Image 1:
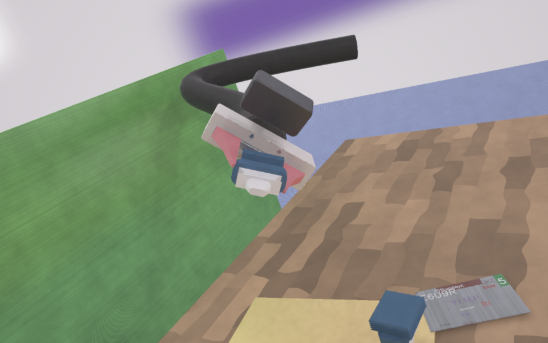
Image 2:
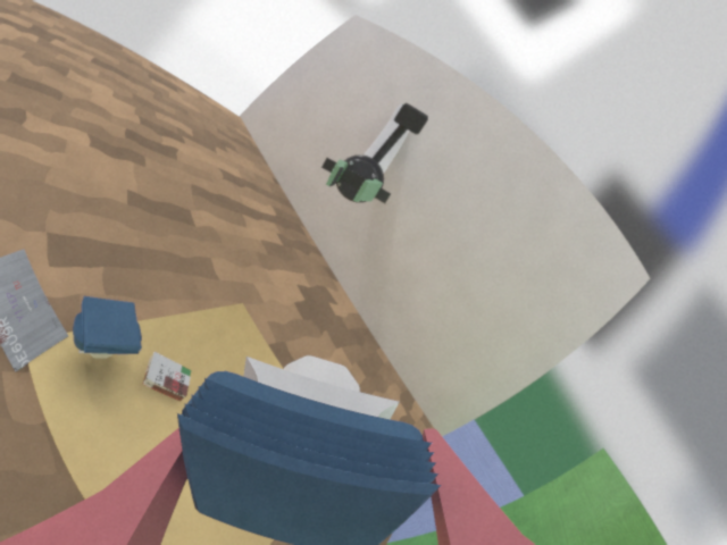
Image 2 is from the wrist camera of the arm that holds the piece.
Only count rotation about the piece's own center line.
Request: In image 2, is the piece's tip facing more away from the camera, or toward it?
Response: Away
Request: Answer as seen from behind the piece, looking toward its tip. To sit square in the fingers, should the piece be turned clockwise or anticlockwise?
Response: Anticlockwise
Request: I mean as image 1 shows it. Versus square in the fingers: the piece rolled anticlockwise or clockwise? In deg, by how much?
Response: Anticlockwise, 18 degrees
